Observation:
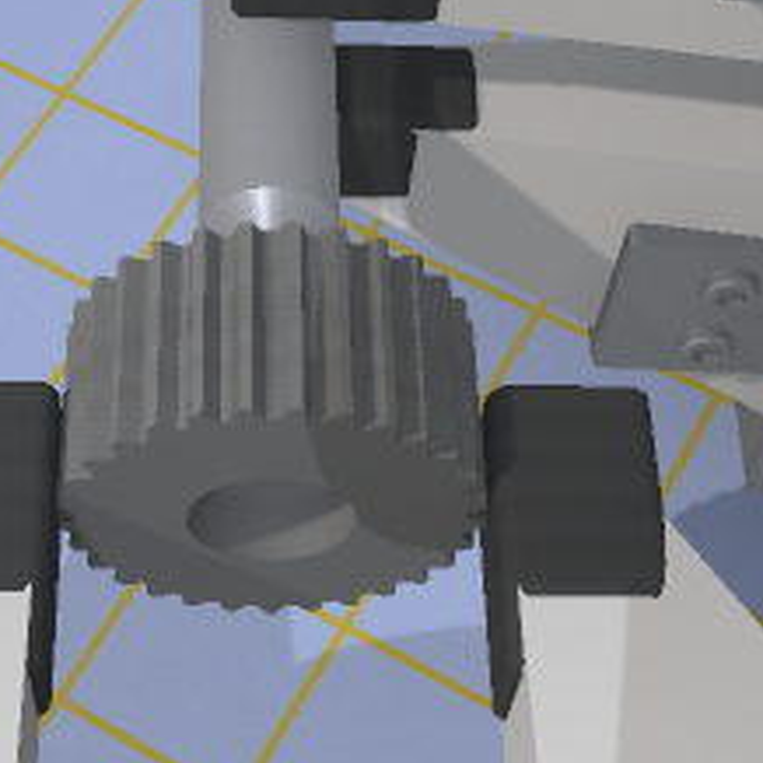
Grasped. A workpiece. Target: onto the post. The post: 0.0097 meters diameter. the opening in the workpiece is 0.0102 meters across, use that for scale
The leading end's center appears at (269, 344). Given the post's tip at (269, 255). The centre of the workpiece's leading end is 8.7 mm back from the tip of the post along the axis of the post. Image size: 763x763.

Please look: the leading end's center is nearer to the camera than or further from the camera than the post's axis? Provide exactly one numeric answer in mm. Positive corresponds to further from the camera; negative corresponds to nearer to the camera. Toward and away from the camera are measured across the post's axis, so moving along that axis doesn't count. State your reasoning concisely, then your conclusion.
Leading end at (269, 344), post at (269, 255)
Gap along the axis ≈ 8.7 mm
Pushed straight on, it lands at (269, 233)
Its miss has a component of 21.9 px nearer to the camera
Scale that way ≈ 9.09 px/mm
Offset = 21.9 / 9.09 = 2.4 mm
So: -2.4

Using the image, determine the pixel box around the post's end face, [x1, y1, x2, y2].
[226, 229, 312, 280]

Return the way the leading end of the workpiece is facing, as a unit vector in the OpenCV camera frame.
[0.01, -0.85, 0.52]

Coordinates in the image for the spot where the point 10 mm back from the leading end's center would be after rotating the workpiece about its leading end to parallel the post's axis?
(271, 482)

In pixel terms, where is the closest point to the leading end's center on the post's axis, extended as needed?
(270, 365)
